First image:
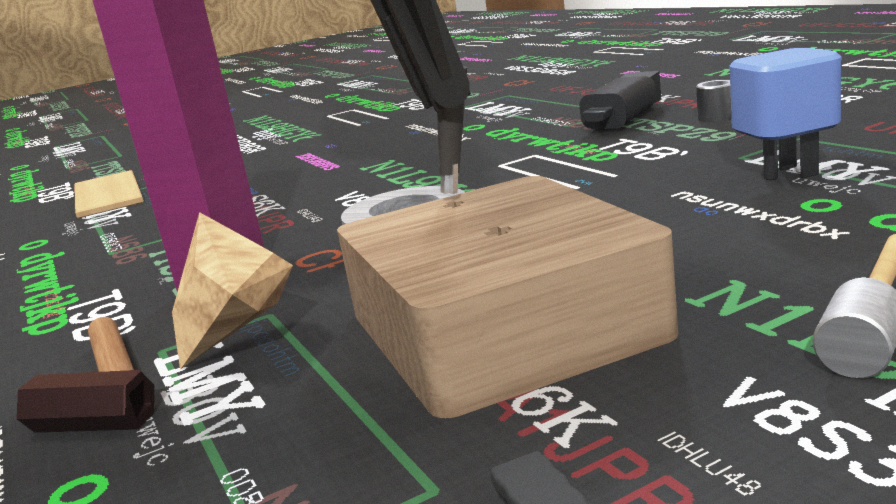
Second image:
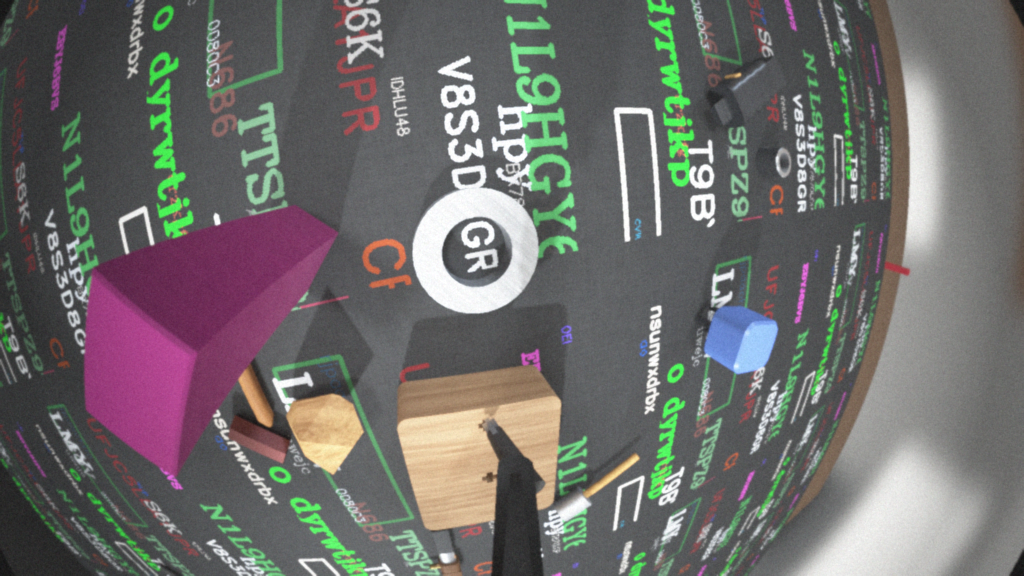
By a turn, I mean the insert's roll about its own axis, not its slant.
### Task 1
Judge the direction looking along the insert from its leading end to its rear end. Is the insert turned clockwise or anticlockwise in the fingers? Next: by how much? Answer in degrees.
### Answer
21° clockwise
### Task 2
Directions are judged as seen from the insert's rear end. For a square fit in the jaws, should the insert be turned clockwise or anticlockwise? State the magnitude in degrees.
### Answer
21° clockwise
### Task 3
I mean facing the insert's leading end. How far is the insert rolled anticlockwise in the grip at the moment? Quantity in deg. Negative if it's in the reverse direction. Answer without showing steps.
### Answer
-21
